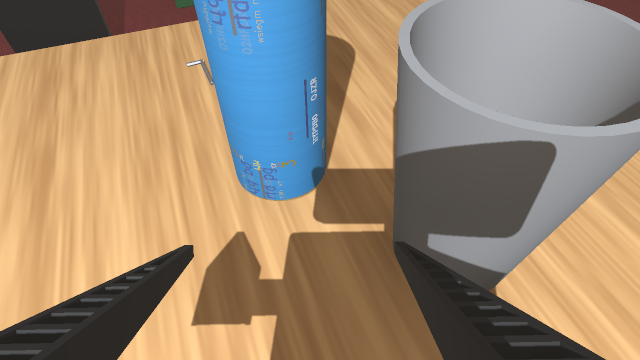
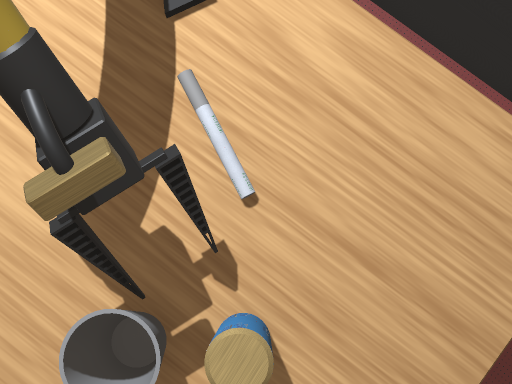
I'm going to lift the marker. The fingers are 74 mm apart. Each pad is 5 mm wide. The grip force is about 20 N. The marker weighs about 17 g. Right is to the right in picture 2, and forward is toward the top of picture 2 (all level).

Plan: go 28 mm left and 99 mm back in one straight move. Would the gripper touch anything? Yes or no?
Yes
